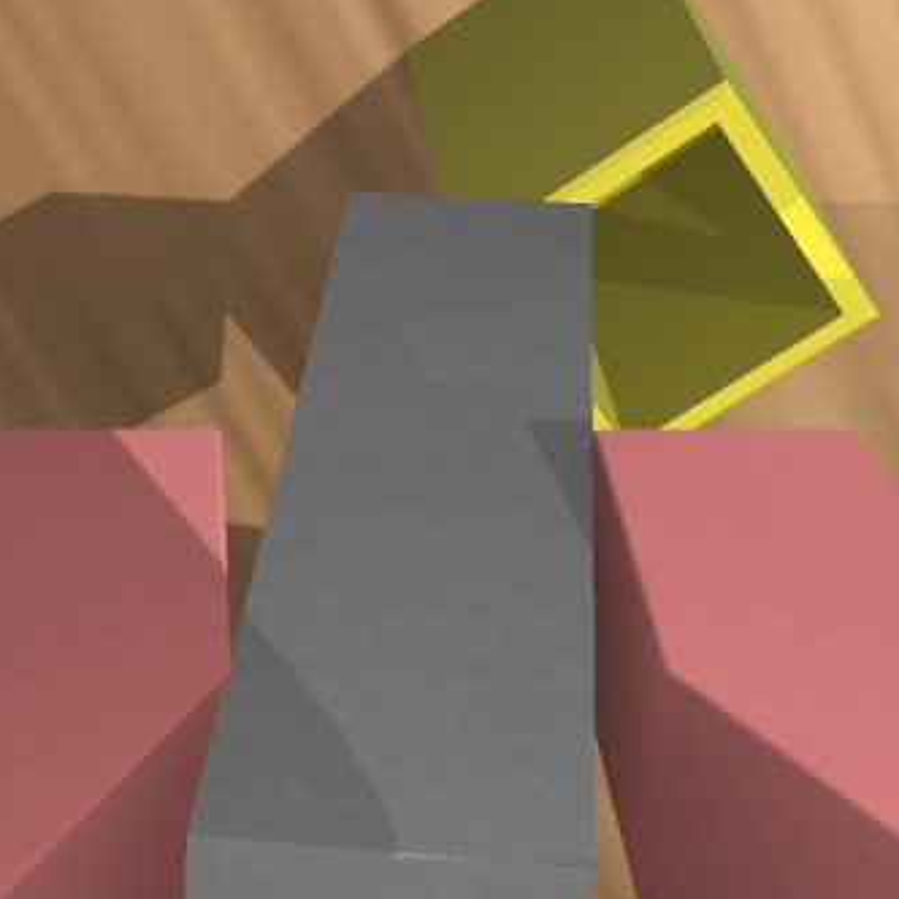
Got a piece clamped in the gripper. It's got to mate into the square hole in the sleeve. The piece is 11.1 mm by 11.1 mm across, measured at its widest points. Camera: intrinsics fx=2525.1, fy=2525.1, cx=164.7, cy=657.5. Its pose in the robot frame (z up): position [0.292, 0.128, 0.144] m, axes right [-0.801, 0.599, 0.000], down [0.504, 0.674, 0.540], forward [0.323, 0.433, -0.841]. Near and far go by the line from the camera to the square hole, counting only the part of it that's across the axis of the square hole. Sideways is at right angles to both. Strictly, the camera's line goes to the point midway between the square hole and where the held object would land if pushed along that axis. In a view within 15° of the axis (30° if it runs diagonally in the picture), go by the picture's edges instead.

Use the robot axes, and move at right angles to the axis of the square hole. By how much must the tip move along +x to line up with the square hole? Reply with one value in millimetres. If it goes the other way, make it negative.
-8.0

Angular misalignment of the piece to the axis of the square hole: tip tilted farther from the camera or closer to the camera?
Farther

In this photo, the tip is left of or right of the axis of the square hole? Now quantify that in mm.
Left, 9.6 mm

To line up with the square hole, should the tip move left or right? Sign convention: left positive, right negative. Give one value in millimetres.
-9.6

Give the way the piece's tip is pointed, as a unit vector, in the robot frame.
[-0.08, 0.14, -0.99]

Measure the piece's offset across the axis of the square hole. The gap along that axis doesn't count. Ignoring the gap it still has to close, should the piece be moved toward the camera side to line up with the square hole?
No

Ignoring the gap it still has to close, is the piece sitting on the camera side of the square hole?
Yes

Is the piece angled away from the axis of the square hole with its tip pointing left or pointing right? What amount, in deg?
Right, 6.4°

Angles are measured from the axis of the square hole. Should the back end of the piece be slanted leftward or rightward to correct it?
It should be slanted rightward.

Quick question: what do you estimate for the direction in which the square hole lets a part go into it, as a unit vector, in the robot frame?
[0.00, 0.00, -1.00]

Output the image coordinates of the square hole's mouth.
(670, 291)

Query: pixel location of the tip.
(462, 310)

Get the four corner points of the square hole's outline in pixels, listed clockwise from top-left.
(494, 267), (717, 121), (844, 314), (627, 448)

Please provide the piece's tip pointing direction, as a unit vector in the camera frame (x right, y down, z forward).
[0.14, -0.48, 0.87]

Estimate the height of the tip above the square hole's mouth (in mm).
4.1 mm

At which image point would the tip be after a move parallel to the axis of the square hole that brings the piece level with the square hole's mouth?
(453, 274)

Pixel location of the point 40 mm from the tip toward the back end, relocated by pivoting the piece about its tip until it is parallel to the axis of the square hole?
(579, 810)
